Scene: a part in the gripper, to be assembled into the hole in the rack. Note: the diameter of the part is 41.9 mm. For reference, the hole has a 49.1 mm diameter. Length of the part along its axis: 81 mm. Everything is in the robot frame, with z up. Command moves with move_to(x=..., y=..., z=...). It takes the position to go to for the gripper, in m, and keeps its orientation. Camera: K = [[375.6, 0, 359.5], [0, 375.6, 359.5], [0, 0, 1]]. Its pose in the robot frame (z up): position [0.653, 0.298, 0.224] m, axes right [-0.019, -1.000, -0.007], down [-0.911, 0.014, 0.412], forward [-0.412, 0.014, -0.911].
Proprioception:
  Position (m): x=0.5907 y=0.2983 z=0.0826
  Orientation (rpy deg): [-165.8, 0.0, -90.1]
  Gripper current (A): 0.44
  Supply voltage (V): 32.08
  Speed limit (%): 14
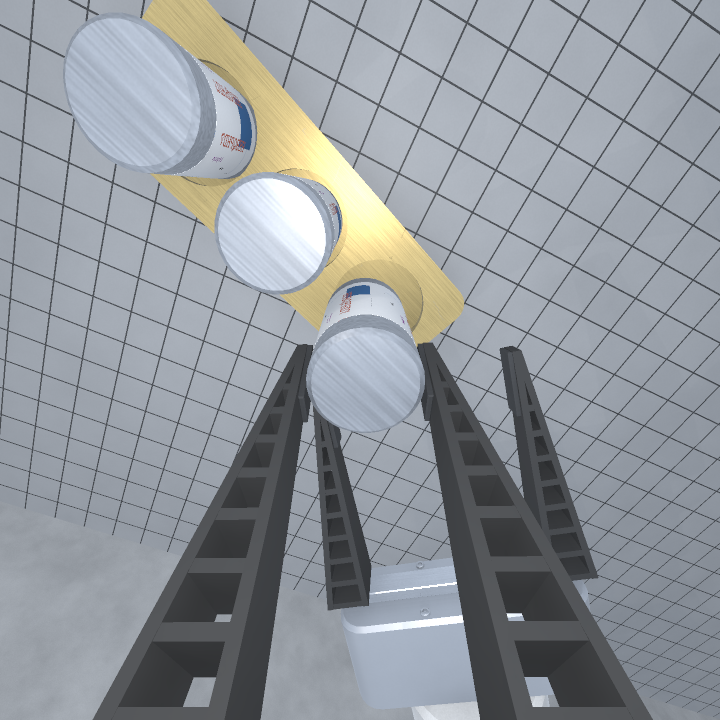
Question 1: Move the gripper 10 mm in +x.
move_to(x=0.6007, y=0.2983, z=0.0826)
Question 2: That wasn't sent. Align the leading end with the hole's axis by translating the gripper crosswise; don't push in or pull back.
move_to(x=0.5958, y=0.2912, z=0.0826)
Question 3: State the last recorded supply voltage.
32.08 V
